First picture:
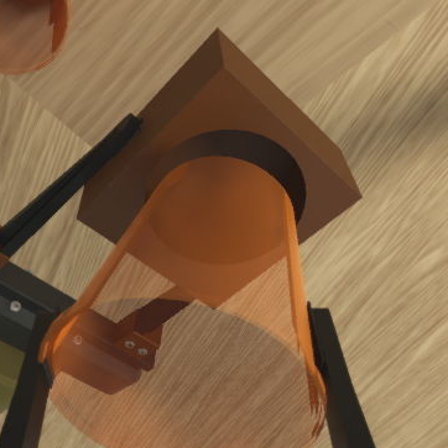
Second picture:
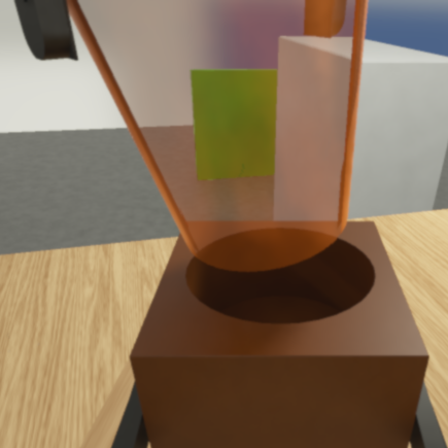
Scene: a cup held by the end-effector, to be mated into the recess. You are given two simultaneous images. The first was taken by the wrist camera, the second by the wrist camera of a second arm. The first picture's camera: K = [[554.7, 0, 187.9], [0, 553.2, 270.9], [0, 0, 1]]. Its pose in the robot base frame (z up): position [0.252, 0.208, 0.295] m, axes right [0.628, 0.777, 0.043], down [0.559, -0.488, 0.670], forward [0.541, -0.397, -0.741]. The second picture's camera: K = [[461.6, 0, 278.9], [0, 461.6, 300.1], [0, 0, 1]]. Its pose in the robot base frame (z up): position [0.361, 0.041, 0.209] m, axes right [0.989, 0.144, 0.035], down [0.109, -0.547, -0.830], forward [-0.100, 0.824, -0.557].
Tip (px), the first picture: (221, 219)
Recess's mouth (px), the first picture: (225, 203)
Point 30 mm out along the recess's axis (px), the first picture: (232, 260)
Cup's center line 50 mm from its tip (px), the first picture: (192, 338)
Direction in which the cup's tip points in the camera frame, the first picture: [0.19, -0.65, 0.74]
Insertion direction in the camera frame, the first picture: [-0.02, -0.65, 0.76]
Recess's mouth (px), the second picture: (280, 267)
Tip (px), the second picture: (265, 219)
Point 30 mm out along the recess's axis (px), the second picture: (280, 163)
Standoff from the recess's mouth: 14.3 mm
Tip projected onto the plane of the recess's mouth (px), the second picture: (266, 265)
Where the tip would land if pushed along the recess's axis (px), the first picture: (219, 194)
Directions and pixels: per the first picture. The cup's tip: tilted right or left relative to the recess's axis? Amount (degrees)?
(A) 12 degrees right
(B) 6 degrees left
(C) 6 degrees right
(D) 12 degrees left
A
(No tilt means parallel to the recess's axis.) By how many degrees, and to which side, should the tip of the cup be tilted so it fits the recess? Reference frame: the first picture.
12° to the left
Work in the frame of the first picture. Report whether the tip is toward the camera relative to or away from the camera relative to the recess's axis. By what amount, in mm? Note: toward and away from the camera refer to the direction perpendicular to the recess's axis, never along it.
Toward, 3.9 mm
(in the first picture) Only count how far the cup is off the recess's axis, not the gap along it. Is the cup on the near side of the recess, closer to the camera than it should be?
Yes
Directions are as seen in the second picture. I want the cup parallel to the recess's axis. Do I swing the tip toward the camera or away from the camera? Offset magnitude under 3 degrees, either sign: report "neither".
Toward
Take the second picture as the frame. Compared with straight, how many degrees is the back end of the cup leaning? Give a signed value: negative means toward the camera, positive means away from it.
-8°
